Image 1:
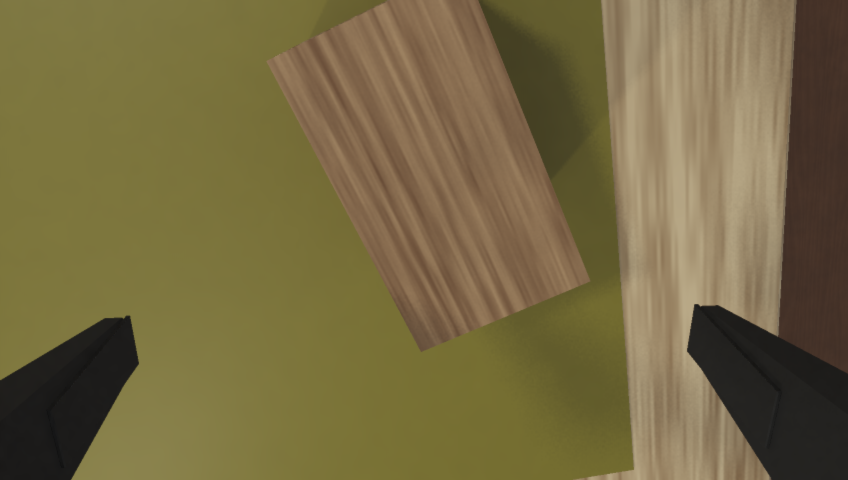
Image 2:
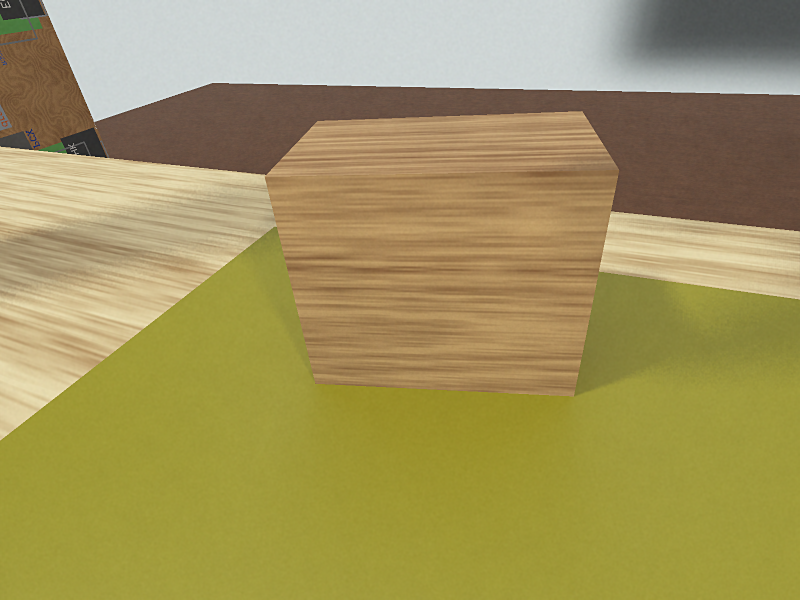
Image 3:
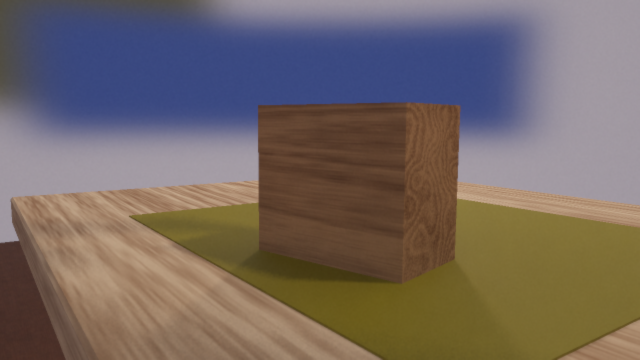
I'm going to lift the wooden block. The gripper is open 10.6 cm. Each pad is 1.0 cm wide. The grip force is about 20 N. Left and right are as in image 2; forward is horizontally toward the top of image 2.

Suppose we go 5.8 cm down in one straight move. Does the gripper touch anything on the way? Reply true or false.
false
